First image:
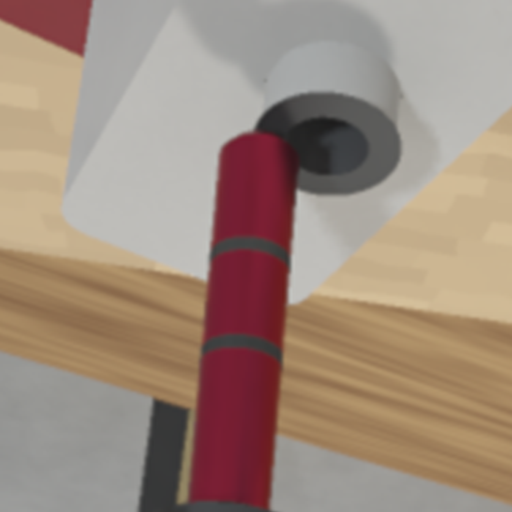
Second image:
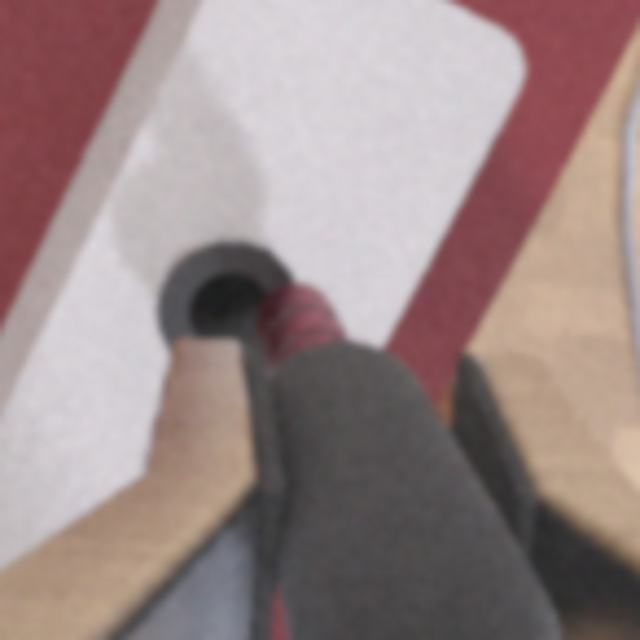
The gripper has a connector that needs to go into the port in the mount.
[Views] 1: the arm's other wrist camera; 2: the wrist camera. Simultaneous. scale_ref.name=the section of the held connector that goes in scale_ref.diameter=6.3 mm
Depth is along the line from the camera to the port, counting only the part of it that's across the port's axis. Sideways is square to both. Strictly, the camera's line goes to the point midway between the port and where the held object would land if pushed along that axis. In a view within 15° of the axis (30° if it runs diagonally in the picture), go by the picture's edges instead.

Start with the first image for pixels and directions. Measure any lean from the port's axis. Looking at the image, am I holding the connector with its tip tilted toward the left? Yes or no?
Yes
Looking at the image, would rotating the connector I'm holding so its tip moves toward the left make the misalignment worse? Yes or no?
Yes
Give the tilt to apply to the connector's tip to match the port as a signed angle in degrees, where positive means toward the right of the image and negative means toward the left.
+2°
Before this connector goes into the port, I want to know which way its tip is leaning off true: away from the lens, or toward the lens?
Toward the lens
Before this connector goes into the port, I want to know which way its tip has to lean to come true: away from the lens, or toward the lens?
Away from the lens
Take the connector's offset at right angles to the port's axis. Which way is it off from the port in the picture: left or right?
Left
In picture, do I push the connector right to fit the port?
Yes
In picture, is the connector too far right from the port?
No
